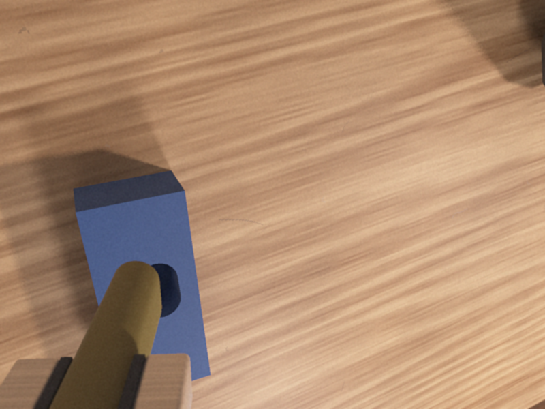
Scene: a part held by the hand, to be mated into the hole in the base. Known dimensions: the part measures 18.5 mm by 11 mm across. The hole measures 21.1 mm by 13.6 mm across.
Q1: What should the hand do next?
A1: Tilt the part's tail end 18 deg right and 5 deg to the far side, pivoting on its leading end. Twist it 4 deg counterclockwise, as seen from its tail end. Shift the part 5.7 mm right and 24.3 mm to the far side. Then guide it straight in.
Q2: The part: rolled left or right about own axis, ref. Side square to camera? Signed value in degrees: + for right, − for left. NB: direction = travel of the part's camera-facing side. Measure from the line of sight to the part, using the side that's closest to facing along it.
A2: -22
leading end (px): x=138, y=294
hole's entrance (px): x=159, y=291
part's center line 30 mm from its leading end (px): x=107, y=378
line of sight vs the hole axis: 33 deg
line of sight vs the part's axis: 33 deg
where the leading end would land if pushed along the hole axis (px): x=121, y=234
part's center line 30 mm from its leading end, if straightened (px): x=160, y=374
